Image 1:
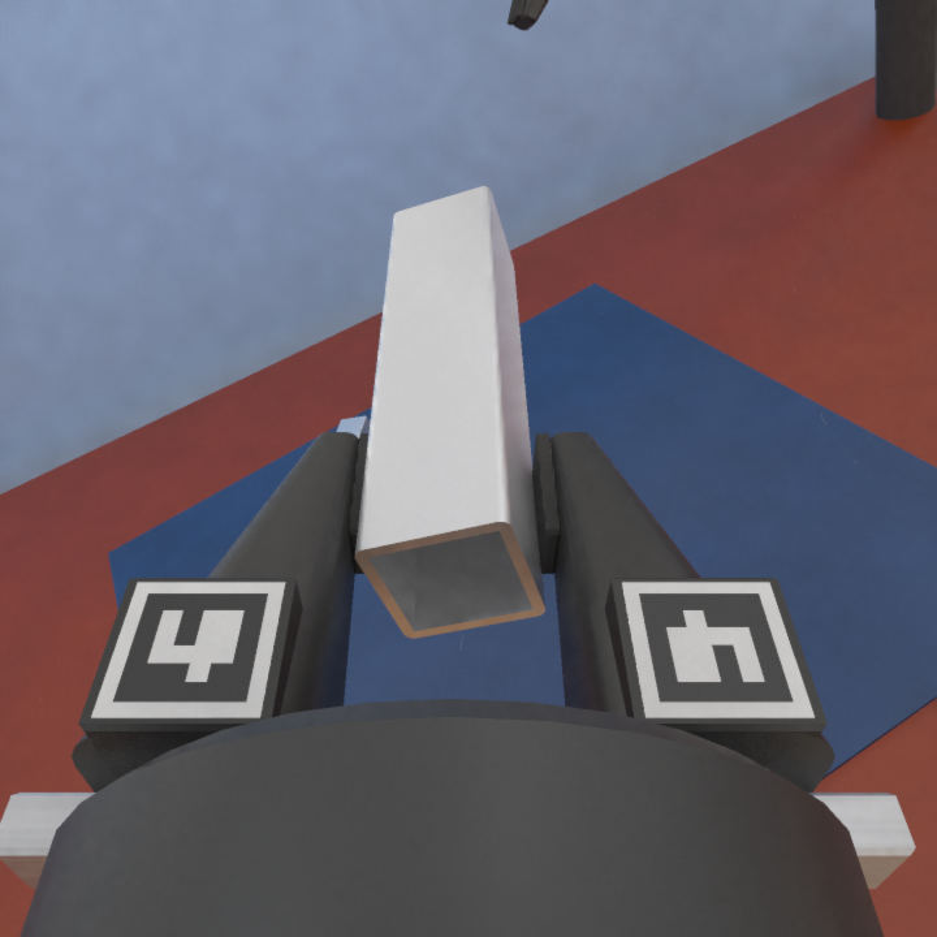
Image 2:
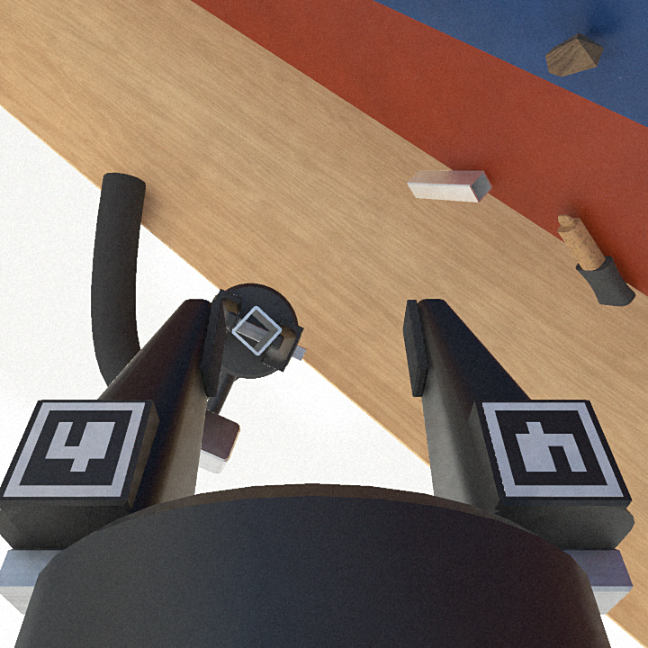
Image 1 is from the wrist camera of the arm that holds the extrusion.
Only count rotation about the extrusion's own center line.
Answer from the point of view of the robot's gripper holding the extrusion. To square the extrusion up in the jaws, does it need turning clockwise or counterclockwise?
Clockwise
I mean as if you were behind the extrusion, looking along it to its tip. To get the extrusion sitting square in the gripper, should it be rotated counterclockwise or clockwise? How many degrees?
Clockwise, 17.6°
